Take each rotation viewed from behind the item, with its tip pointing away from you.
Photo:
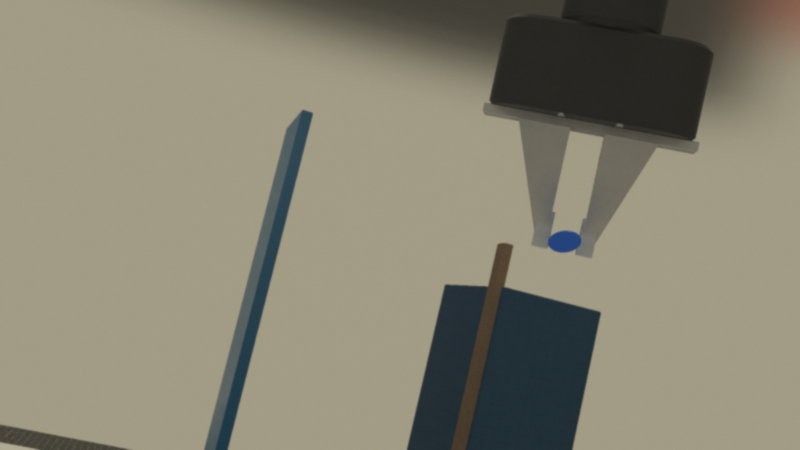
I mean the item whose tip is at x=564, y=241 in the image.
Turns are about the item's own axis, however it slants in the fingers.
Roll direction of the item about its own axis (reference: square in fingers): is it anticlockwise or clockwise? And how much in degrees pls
Clockwise, 19 degrees
